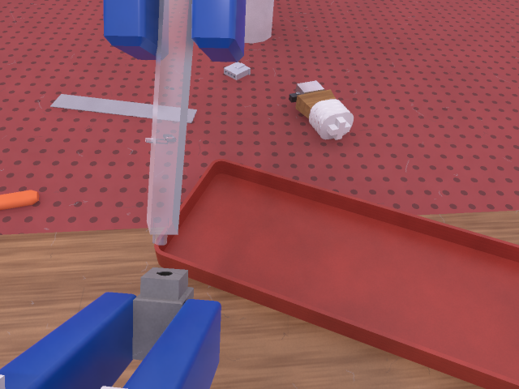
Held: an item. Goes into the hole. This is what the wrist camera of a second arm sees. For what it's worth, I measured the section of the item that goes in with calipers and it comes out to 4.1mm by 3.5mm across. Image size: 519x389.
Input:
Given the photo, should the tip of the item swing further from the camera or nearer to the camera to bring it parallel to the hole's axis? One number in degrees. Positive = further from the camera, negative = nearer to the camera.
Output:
-9
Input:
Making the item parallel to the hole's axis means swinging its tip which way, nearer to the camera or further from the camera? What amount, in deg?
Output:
9° nearer
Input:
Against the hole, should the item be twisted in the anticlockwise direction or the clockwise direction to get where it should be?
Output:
clockwise
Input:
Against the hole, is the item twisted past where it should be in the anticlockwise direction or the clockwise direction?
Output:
anticlockwise
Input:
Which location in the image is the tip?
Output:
(160,243)
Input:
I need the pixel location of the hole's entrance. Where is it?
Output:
(165,273)
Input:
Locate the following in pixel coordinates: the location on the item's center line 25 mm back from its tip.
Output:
(166,157)
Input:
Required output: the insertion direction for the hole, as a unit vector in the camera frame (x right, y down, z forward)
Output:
[-0.05, 0.99, 0.13]
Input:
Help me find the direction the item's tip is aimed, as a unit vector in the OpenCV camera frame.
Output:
[-0.13, 0.96, 0.26]
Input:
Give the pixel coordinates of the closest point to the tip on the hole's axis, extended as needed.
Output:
(165,243)
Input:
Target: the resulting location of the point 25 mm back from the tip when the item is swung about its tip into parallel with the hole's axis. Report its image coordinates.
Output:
(162,155)
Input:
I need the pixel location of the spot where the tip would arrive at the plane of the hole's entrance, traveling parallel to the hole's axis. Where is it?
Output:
(160,273)
